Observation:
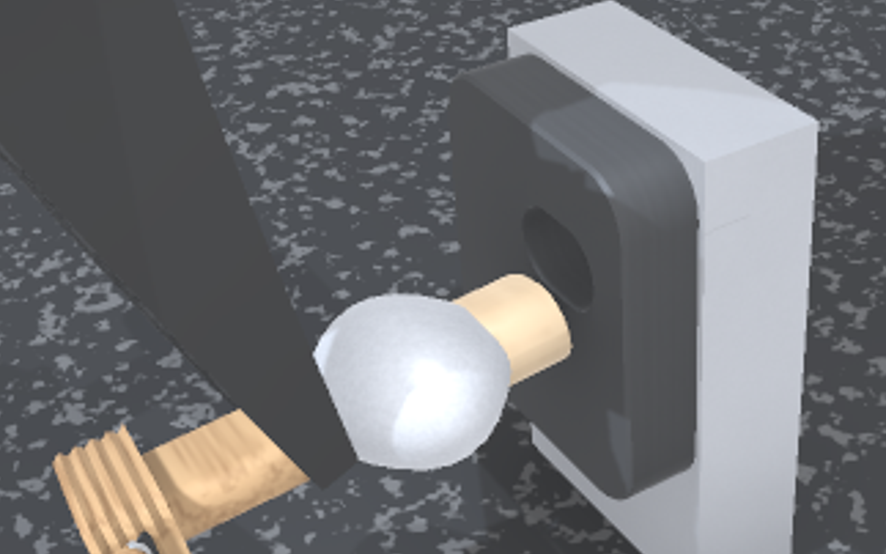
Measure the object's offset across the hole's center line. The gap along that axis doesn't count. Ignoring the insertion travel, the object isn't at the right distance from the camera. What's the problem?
It's too far from the camera.
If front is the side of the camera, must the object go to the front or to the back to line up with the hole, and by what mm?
To the front, 8 mm.
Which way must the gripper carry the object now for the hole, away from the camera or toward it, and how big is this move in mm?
Toward the camera, 8 mm.
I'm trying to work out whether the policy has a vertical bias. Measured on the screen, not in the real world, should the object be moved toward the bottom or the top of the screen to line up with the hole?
Top
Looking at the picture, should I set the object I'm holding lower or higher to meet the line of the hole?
higher
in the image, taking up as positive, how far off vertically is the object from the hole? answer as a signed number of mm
-7 mm
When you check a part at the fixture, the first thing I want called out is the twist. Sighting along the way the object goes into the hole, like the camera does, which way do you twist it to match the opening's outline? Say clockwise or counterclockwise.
clockwise
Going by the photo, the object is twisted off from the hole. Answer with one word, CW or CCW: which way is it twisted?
CCW
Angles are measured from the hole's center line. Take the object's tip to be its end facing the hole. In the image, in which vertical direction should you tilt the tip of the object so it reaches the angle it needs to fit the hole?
Down
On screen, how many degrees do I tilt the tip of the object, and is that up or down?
5°, down
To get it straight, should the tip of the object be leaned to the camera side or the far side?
Lean it 5° to the far side.
